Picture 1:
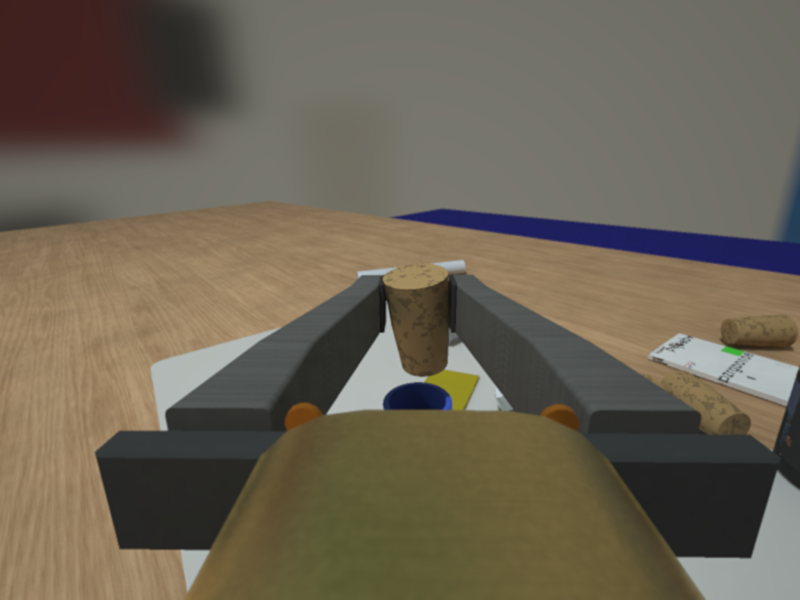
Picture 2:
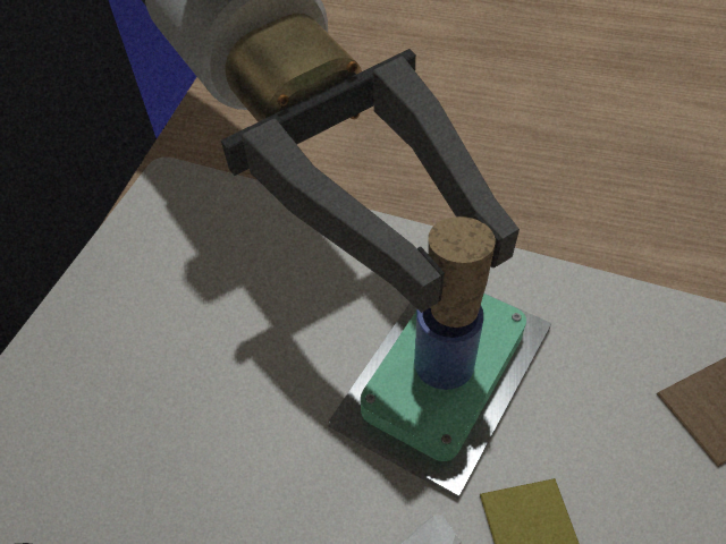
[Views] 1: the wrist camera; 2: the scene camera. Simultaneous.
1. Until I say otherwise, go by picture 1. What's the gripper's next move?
Swing the grasped stopper's top 4° right and 5° farther from the camera, pivoting on its tip. Shift the grasped stopper 3.7 mm left and 6.0 mm closer to the camera. Then slide it straight in.
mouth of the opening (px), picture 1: [417, 400]
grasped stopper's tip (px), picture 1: [424, 362]
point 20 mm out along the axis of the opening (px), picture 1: [415, 356]
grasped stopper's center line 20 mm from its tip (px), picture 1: [420, 319]
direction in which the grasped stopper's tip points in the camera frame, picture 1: [0.12, 0.90, 0.41]
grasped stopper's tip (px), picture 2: [454, 309]
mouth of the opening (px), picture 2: [450, 313]
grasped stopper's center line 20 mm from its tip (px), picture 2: [458, 274]
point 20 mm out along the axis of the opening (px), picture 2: [453, 285]
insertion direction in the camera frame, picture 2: [0.03, 0.59, 0.80]
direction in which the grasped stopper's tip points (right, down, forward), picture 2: [0.03, 0.68, 0.73]
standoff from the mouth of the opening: 13.7 mm
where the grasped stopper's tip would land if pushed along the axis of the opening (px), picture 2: [452, 327]
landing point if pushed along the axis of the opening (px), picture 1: [425, 391]

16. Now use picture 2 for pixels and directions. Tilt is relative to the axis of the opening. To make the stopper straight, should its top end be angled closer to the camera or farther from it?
It should be angled closer to the camera.

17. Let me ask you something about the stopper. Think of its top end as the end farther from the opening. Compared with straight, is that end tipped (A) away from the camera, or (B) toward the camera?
A
